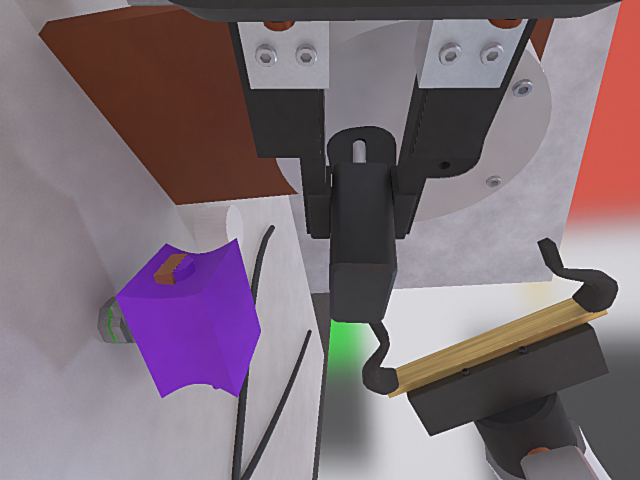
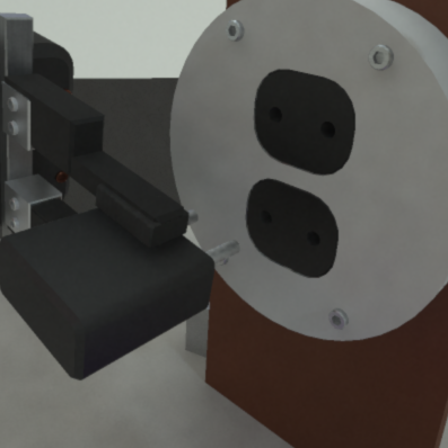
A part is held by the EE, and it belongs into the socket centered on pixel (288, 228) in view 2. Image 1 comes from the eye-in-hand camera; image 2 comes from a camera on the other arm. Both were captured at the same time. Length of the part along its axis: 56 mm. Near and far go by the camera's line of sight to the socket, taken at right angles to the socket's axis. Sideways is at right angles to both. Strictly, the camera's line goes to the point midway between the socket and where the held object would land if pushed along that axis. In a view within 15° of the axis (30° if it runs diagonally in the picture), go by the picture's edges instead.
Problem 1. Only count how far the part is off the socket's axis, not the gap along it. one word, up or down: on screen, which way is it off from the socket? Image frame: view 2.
up
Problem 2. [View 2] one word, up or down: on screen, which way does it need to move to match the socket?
down
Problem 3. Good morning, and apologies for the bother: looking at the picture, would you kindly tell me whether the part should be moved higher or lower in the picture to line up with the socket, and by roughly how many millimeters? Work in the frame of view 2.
Lower, by 10 mm
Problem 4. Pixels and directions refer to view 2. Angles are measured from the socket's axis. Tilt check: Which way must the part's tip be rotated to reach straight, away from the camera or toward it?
The tip must be rotated 2.1° away from the camera.
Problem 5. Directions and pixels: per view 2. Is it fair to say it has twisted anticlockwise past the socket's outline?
No
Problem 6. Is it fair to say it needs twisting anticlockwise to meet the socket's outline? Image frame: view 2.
Yes
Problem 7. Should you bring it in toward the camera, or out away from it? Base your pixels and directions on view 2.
In toward the camera
